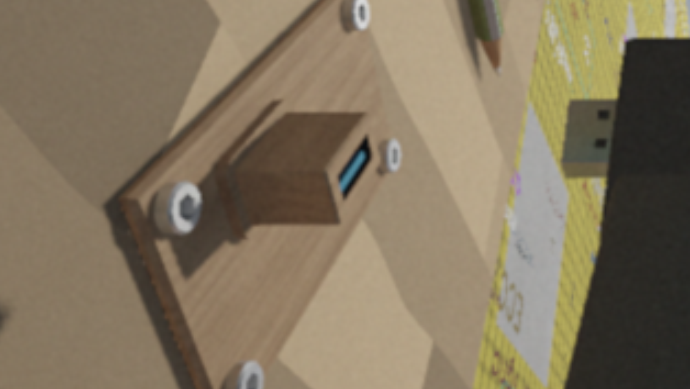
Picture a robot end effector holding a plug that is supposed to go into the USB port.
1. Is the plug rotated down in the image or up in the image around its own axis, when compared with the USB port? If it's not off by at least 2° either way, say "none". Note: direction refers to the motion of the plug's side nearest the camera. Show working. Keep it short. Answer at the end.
Across its tip, its midline runs from (562, 171) to (570, 107)
Matched to the USB port, that would run from (560, 160) to (571, 118)
So it's rolled about 22° down in the image
Answer: down
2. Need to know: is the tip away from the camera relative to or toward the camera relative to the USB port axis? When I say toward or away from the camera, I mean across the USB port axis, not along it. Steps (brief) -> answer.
Tip at (566, 138), USB port at (355, 166)
Gap along the axis ≈ 32.6 mm
Pushed straight in, it lands at (349, 139)
Its miss has a component of 6.9 px toward the camera
Scale that way ≈ 2.84 px/mm
Offset = 6.9 / 2.84 = 2.4 mm
Answer: toward
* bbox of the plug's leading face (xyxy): [559, 98, 572, 179]
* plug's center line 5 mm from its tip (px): (599, 137)
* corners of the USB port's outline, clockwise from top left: (367, 132), (373, 157), (343, 202), (336, 176)
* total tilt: 2°
